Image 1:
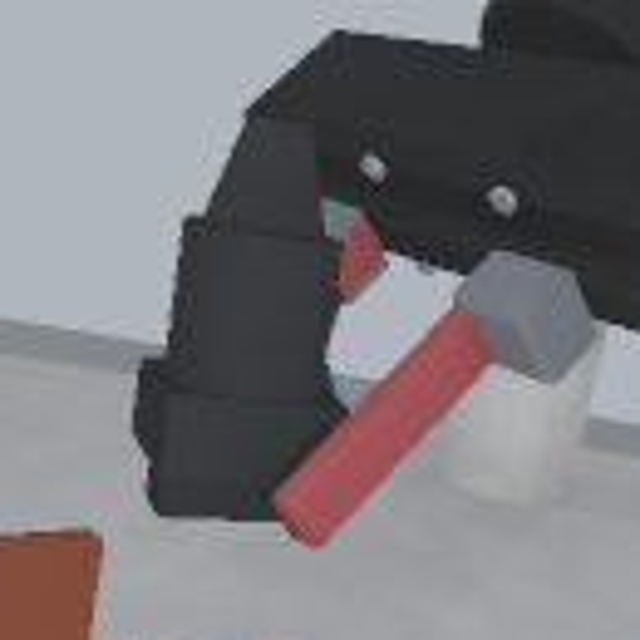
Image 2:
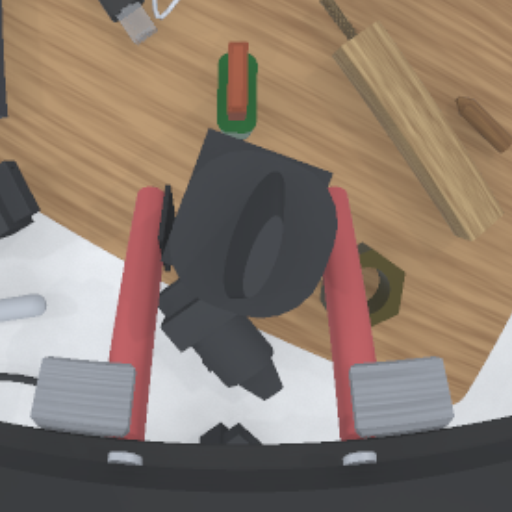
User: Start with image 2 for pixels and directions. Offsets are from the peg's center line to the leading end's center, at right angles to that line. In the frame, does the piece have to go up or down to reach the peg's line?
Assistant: It has to go up in the frame.

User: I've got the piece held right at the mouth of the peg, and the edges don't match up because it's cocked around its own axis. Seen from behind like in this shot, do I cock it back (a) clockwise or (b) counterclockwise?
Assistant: b

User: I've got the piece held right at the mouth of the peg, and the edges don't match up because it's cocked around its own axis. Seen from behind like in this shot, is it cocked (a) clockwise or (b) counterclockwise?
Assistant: a

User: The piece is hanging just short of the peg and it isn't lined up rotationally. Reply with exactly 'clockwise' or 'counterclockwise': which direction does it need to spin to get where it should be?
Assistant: counterclockwise

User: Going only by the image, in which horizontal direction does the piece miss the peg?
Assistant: Rightward

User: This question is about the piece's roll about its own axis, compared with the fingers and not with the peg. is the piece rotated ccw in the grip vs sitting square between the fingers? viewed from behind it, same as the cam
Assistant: no

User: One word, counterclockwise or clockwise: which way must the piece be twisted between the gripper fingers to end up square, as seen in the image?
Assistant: counterclockwise

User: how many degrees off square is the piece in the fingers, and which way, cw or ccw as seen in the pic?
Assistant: 20° cw
